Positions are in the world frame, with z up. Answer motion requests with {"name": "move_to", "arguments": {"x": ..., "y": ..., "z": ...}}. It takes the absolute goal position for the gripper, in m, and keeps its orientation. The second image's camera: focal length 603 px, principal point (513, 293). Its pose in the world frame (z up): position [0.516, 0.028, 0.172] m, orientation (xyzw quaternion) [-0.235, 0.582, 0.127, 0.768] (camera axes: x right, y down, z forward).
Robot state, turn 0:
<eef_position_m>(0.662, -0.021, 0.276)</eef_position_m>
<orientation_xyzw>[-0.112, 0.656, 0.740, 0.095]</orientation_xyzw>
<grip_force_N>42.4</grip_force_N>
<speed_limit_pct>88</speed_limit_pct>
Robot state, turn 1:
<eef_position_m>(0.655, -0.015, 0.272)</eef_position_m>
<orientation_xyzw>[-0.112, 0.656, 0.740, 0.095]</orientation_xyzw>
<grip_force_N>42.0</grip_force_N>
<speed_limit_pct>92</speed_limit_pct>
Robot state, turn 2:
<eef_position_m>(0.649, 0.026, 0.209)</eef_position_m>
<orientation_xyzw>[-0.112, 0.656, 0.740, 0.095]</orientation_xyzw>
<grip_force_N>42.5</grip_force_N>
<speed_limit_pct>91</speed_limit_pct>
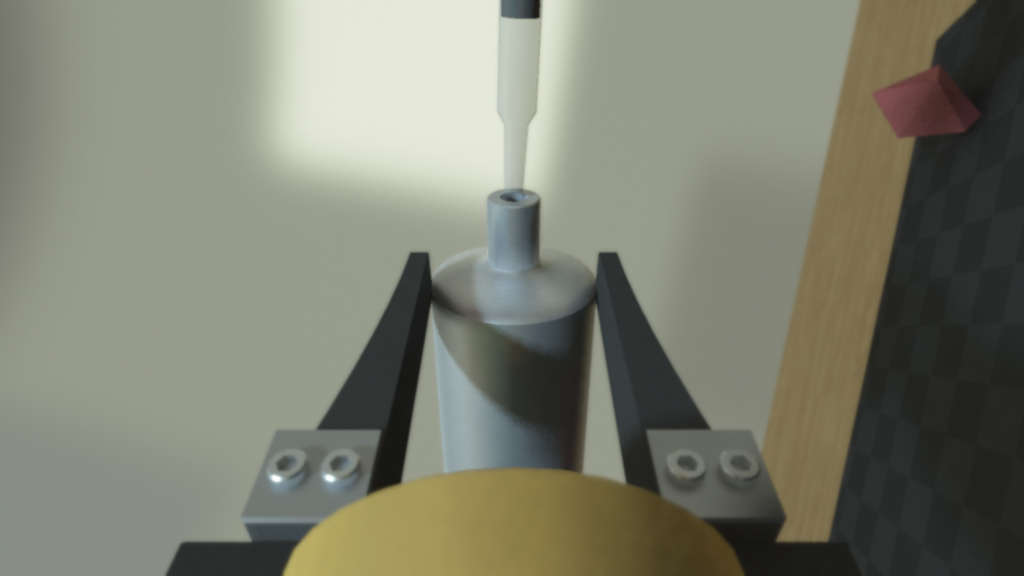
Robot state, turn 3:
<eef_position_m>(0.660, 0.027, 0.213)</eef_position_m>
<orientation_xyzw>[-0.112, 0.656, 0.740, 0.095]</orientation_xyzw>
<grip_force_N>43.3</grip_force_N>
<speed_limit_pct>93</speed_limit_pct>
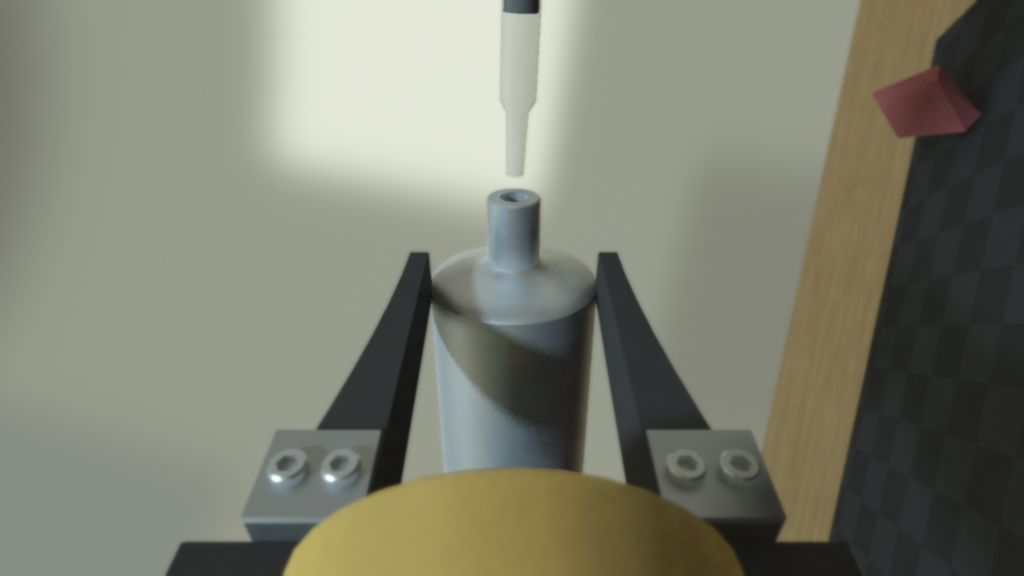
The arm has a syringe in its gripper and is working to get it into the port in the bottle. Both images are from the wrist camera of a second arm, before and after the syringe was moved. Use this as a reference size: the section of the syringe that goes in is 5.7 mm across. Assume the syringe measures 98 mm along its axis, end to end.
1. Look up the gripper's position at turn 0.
(0.662, -0.021, 0.276)

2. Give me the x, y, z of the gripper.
(0.660, 0.027, 0.213)
